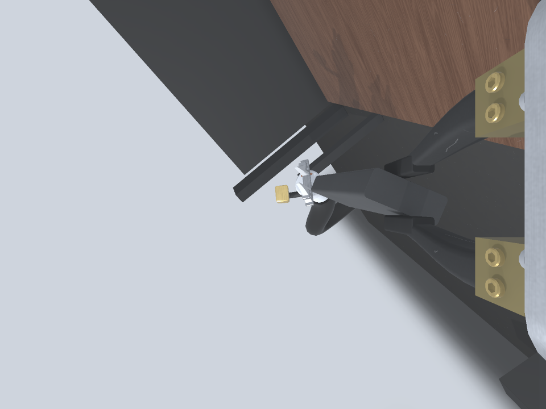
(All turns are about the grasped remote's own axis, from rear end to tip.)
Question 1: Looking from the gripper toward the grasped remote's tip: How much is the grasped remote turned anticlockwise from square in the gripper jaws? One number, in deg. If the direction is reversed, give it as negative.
-22
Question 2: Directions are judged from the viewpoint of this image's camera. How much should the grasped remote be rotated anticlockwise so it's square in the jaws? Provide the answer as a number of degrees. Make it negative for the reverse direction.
22
